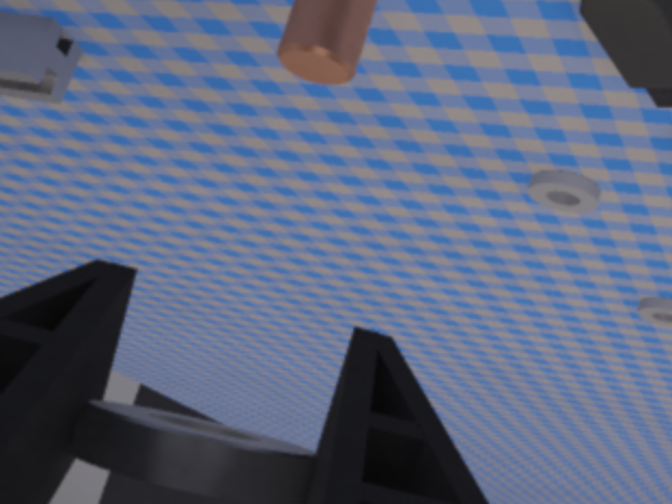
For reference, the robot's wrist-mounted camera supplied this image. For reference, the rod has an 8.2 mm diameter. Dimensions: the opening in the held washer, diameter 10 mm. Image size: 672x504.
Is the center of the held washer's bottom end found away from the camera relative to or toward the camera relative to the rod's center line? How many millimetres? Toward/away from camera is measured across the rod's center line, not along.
2.7 mm toward
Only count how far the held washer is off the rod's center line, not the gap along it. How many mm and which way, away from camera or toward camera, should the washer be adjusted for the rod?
2.7 mm away from the camera.
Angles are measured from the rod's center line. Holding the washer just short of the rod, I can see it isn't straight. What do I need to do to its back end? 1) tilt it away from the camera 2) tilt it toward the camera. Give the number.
2
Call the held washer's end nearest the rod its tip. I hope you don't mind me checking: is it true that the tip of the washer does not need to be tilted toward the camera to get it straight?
Yes
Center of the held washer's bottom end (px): [205, 427]
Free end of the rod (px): [314, 68]
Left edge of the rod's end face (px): [280, 57]
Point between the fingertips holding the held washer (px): [225, 373]
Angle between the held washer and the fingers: 64°
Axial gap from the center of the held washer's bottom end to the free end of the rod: 37.1 mm
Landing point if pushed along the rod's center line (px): [322, 59]
